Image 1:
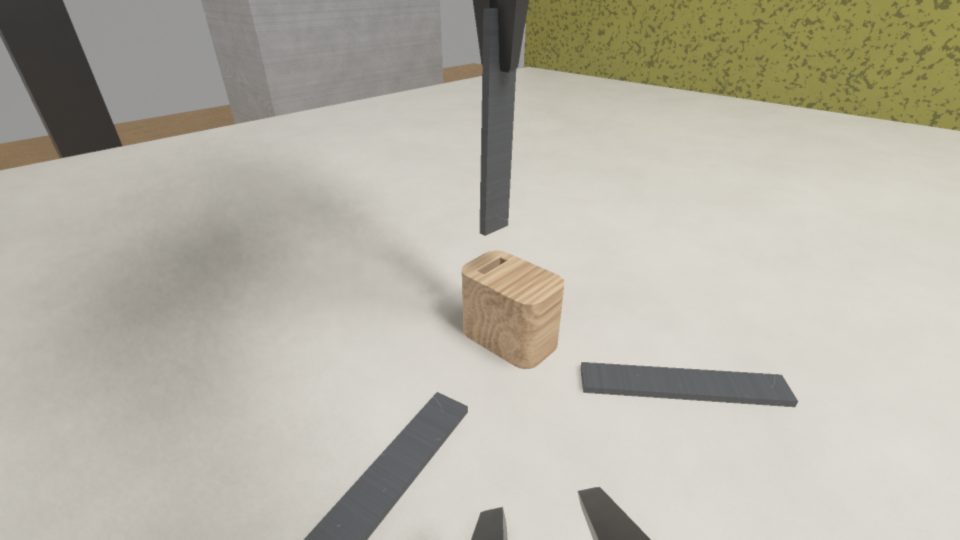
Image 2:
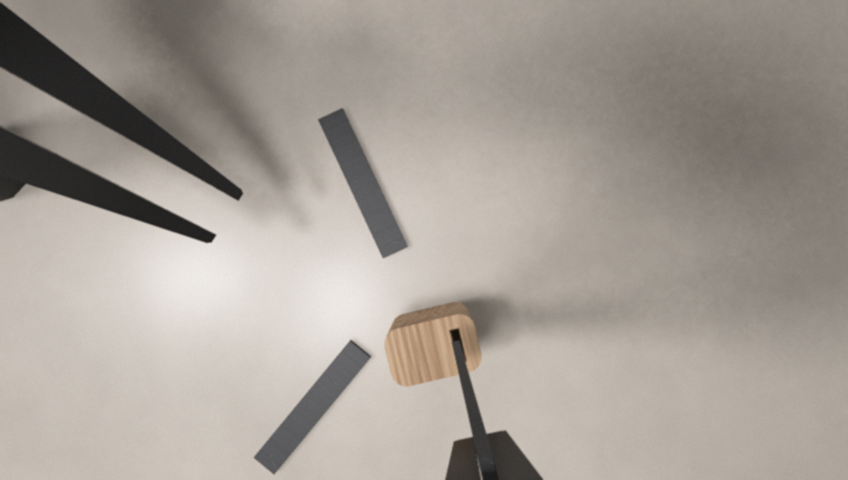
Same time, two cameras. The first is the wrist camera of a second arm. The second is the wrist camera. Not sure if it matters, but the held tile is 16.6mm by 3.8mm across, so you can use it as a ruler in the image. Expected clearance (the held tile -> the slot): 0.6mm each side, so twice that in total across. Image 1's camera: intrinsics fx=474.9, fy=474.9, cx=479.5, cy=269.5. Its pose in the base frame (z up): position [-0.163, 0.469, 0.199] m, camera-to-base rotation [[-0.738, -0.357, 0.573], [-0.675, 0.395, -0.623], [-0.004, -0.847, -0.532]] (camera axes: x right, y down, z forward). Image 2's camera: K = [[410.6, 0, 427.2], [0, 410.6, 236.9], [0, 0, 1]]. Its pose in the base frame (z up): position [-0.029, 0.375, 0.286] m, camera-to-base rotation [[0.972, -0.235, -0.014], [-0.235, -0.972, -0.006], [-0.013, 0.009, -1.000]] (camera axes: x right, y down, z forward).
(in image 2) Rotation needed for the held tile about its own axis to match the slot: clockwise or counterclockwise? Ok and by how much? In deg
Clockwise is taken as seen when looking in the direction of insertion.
counterclockwise, 1 degree

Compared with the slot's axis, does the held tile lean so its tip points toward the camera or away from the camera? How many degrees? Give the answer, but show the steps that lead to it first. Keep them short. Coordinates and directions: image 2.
If it were straight, the held tile would be seen about 17° from end-on
It's seen about 20° from end-on
Its rear end leans 20 - 17 = 3° away from the camera, so its tip points toward the camera
Final answer: toward, 3 degrees
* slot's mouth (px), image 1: [492, 264]
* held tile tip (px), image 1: [494, 229]
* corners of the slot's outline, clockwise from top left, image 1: [476, 270], [499, 256], [507, 259], [484, 273]
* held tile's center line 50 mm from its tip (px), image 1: [497, 123]
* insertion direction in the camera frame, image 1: [0.00, 0.85, 0.53]
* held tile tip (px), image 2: [459, 358]
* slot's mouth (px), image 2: [458, 346]
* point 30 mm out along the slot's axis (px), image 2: [462, 364]
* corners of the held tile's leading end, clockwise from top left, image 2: [451, 342], [459, 340], [466, 374], [458, 375]
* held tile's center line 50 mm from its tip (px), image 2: [471, 407]
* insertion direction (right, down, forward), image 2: [0.01, -0.01, 1.00]
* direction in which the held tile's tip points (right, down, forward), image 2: [-0.01, -0.05, 1.00]
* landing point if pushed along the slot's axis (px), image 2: [456, 346]
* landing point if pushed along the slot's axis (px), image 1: [493, 265]
